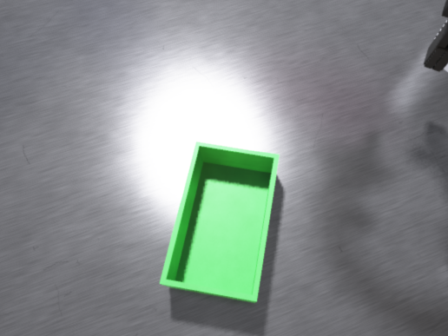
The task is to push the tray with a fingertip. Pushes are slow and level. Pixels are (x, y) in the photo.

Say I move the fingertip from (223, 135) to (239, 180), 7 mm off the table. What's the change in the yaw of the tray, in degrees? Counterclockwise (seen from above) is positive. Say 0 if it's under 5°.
-11

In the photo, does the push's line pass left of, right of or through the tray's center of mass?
Right of it

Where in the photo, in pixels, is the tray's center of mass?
(224, 221)
